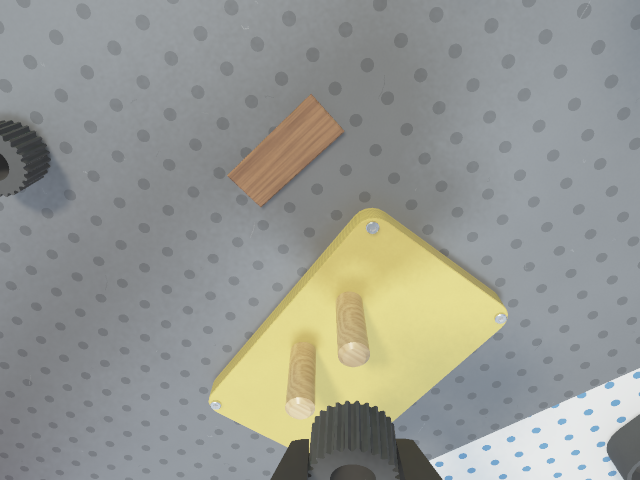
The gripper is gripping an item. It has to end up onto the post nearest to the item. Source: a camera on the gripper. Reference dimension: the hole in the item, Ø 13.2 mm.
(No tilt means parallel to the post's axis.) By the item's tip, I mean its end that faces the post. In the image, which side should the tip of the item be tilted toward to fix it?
Left
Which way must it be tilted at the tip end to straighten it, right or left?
left
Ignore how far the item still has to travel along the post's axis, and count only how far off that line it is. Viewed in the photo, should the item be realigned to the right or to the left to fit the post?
Right
